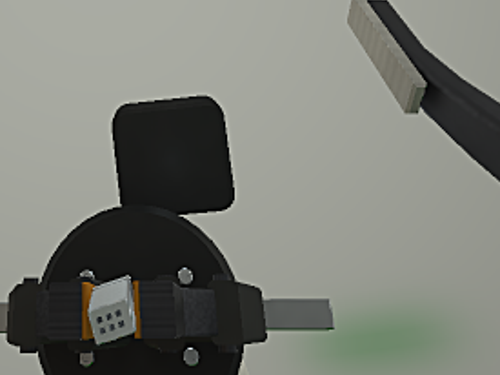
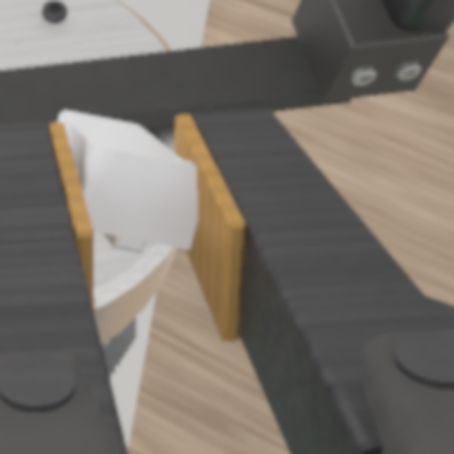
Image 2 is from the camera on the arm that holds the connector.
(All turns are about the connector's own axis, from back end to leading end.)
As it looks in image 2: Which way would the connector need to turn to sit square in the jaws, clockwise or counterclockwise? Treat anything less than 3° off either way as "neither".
counterclockwise
